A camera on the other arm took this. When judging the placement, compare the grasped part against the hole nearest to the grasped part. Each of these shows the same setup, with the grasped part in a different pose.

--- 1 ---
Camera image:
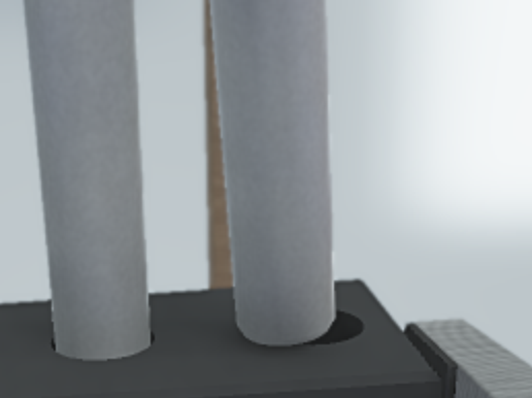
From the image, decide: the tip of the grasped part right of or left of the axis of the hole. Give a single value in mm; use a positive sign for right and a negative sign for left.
-2.8

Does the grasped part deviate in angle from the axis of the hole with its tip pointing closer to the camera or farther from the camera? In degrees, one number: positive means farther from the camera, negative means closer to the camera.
5

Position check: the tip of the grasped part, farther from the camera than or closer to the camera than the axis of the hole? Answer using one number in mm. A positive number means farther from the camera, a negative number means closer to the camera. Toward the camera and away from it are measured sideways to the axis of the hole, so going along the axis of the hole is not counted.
-3.2
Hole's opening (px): x=311, y=325

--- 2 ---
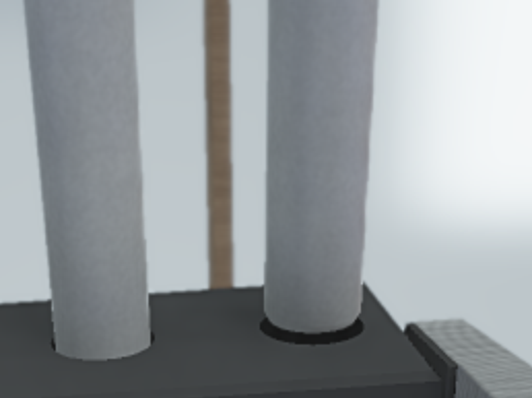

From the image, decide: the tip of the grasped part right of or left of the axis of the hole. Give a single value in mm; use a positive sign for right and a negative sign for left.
0.0

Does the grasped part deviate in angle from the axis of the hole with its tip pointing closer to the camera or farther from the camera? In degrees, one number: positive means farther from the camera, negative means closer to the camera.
0

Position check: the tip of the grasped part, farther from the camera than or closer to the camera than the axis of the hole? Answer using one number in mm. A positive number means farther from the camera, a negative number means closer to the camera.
0.0
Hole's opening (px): x=311, y=325

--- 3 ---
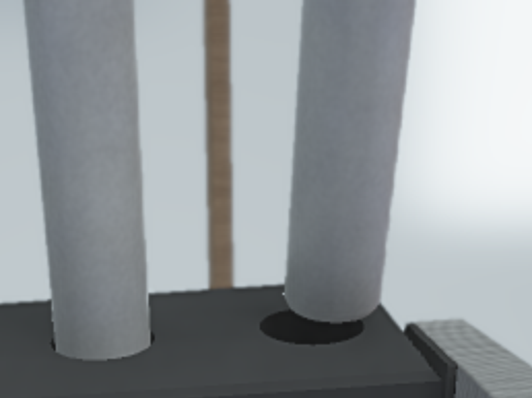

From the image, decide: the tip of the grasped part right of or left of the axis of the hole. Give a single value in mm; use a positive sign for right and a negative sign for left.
2.1

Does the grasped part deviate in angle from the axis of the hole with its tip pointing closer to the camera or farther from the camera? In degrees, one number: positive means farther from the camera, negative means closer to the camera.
5

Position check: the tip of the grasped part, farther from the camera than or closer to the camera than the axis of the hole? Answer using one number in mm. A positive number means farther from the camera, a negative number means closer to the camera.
1.2
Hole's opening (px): x=311, y=325

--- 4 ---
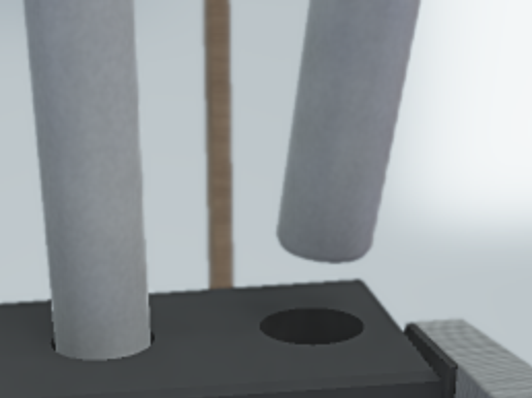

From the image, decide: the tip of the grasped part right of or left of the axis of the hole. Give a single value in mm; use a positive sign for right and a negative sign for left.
0.9

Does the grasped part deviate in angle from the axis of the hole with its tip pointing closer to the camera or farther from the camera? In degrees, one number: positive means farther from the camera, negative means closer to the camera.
4

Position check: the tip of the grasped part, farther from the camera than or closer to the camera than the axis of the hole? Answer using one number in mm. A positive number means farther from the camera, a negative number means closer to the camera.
2.6
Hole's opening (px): x=311, y=325
